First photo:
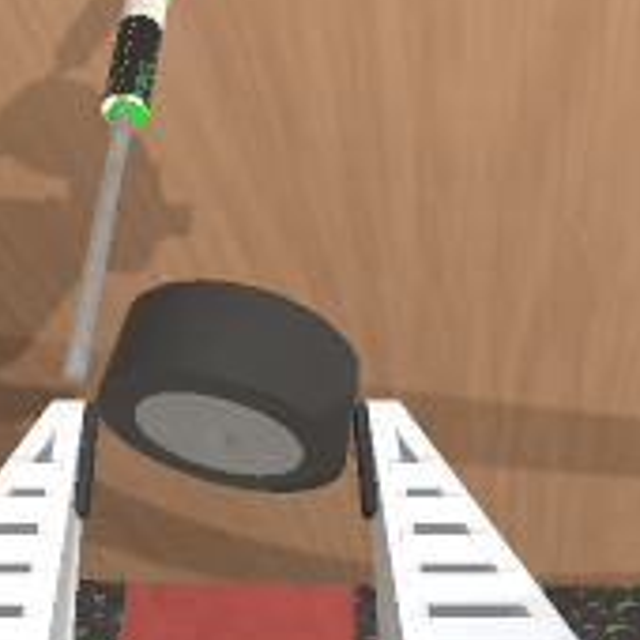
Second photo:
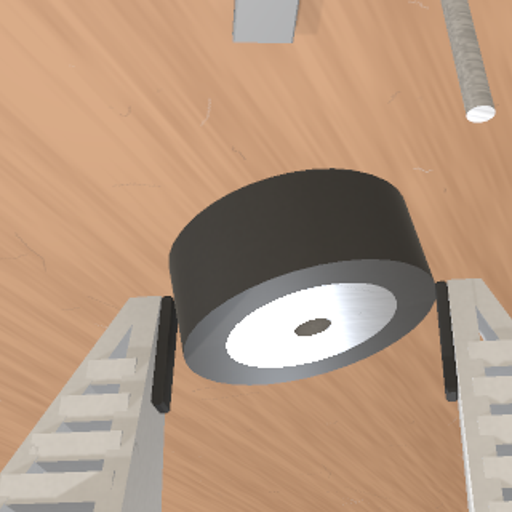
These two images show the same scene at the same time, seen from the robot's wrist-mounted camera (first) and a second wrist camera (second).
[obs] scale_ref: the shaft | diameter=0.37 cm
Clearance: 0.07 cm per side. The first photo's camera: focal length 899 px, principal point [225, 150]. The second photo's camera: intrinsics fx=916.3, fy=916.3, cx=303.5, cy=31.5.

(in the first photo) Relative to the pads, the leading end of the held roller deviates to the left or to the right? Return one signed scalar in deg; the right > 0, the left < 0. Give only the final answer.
14

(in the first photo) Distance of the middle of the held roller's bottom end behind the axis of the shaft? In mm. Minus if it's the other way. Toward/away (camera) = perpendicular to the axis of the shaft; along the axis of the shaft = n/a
-23.6

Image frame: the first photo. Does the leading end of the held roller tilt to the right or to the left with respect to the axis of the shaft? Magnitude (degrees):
10 degrees right

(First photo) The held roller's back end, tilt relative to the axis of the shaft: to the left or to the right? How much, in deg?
10 degrees left
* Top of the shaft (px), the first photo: [73, 377]
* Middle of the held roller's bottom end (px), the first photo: [241, 345]
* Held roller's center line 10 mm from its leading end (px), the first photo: [225, 408]
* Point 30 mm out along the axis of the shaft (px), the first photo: [36, 567]
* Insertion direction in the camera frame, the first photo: [0.07, -0.76, 0.65]
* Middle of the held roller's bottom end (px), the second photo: [288, 236]
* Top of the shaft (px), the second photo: [481, 114]
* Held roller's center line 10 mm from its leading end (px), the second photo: [305, 299]
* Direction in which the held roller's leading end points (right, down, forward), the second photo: [-0.24, -0.73, 0.64]
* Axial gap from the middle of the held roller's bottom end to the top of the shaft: 3.1 mm
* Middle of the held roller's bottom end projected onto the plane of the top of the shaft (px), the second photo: [287, 217]
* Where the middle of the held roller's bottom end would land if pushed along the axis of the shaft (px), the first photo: [242, 327]

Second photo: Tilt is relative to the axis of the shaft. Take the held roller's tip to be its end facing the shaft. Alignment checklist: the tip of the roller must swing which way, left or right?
right

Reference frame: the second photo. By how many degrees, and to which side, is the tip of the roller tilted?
10° to the left
